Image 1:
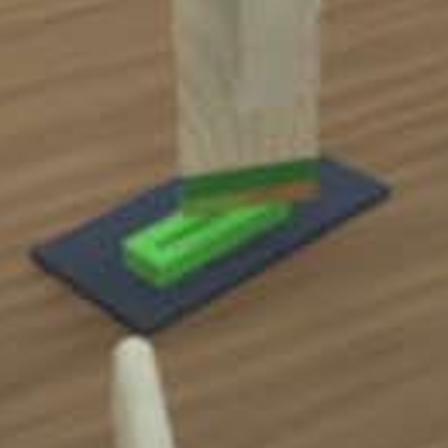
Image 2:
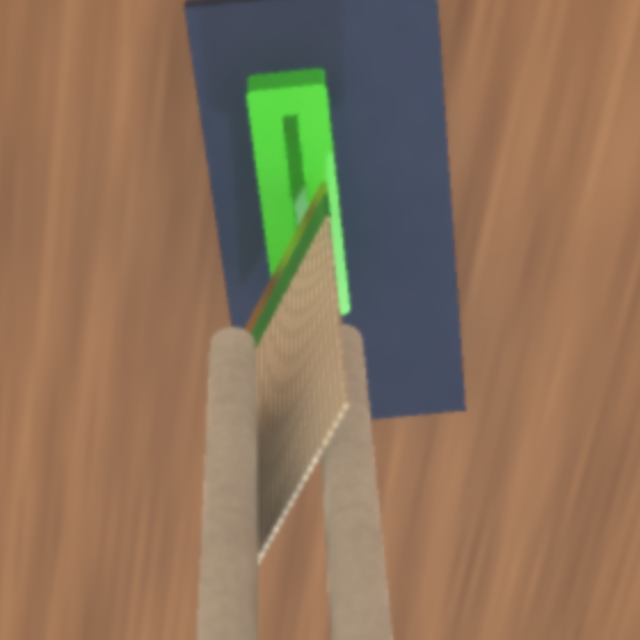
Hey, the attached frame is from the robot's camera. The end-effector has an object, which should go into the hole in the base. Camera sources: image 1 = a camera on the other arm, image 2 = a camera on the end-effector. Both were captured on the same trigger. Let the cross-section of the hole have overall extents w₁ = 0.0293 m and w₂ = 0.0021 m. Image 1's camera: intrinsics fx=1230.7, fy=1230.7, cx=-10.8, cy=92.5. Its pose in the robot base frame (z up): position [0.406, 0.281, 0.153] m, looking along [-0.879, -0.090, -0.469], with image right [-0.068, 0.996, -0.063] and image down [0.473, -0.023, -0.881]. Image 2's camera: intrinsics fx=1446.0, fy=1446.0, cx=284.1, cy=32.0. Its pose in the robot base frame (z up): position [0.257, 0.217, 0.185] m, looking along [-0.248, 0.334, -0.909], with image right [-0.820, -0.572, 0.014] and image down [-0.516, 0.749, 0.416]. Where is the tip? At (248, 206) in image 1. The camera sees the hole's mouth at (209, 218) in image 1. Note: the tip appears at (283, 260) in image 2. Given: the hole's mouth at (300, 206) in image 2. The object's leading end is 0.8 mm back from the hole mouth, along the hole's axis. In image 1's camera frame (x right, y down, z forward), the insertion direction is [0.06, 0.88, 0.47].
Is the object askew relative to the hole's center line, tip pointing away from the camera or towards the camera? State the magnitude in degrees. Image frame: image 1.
away, 1.4°
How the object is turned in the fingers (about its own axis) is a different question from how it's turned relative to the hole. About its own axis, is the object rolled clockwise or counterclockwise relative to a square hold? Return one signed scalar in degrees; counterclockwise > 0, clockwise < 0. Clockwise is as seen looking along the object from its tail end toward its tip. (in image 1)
-26.1
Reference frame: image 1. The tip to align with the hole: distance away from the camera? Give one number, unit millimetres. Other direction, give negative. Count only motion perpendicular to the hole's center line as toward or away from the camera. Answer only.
-4
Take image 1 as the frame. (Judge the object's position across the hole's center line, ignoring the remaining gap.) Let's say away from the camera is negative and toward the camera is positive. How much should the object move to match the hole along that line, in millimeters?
+4 mm
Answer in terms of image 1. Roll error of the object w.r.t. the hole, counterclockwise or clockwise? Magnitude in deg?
clockwise, 30.8°
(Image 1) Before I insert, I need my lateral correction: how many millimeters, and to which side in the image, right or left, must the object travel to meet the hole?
8 mm, left
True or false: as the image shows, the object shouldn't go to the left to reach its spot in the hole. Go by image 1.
False
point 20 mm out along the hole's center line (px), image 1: (211, 134)
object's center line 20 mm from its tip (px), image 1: (248, 123)
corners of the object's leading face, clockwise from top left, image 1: (183, 215), (312, 195), (314, 197), (184, 217)
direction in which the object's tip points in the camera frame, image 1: [0.11, 0.87, 0.48]
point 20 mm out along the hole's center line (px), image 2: (303, 287)
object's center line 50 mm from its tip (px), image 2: (293, 491)
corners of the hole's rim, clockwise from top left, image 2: (282, 117), (296, 115), (317, 291), (303, 292)
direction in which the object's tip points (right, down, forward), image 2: [-0.02, -0.37, 0.93]
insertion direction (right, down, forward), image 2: [-0.01, -0.42, 0.91]
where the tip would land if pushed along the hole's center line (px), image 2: (283, 257)
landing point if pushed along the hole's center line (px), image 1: (248, 209)
